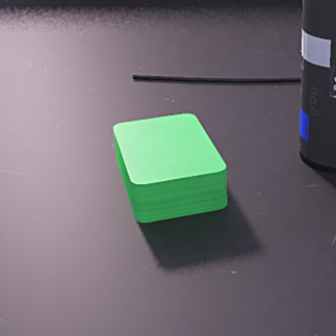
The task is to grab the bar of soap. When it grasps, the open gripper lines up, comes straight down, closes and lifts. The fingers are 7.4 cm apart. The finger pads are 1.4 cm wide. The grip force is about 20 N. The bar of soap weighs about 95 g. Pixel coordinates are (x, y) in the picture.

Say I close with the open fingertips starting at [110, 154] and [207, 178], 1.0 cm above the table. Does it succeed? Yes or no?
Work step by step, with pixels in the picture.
Way in: a finger hits the bar of soap at [206, 164].
Answer: No
